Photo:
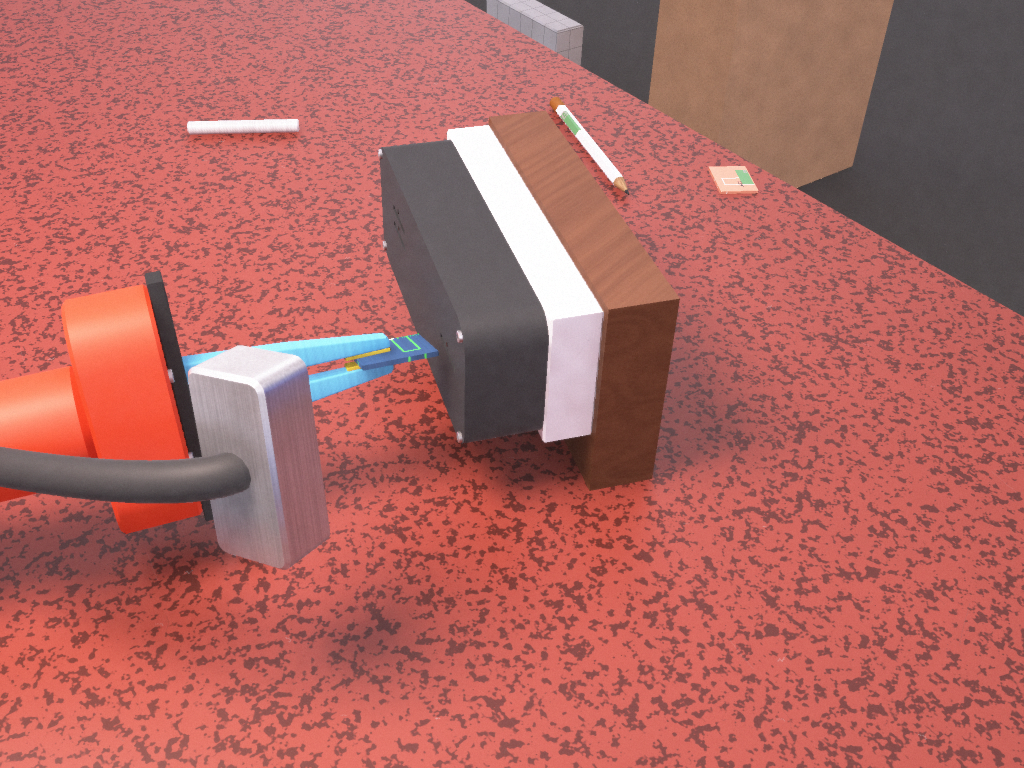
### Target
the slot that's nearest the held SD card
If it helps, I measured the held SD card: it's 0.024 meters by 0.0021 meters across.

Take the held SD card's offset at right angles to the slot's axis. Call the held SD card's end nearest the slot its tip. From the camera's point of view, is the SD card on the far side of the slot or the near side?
The far side
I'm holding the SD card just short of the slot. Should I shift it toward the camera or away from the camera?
I should shift it toward the camera.
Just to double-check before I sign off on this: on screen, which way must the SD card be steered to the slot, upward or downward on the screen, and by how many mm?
Downward, 4 mm
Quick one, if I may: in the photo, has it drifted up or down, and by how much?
Up, 4 mm
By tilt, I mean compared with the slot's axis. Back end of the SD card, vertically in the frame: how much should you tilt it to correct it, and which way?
2°, up
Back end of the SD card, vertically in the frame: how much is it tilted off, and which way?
2°, down
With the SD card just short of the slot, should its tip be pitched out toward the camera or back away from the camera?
Out toward the camera
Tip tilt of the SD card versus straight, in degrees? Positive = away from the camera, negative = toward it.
+7°
